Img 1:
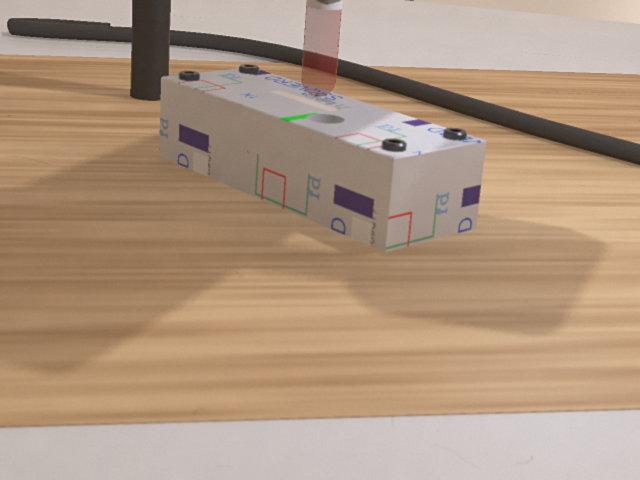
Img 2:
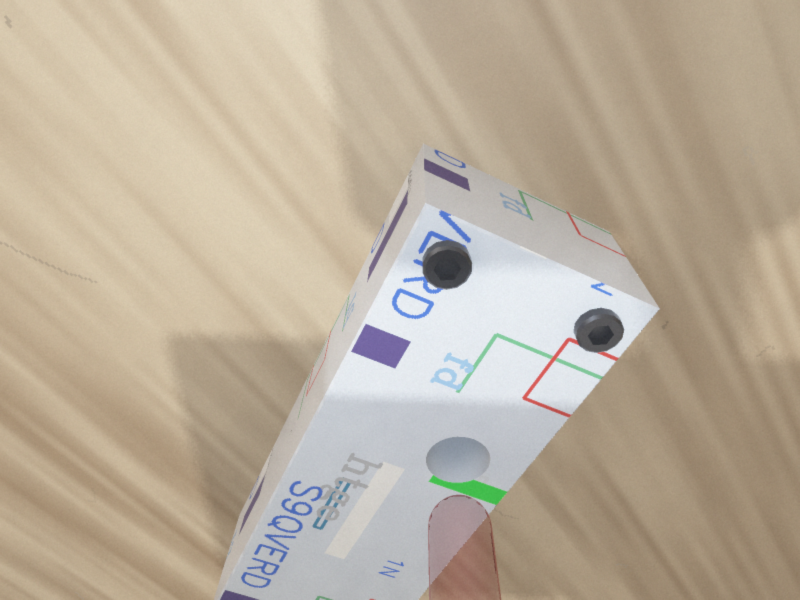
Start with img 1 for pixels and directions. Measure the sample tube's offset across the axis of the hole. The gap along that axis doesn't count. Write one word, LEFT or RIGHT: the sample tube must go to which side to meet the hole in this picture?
RIGHT
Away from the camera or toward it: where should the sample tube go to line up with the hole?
Toward it
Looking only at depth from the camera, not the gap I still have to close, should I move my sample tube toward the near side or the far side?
Toward the near side.
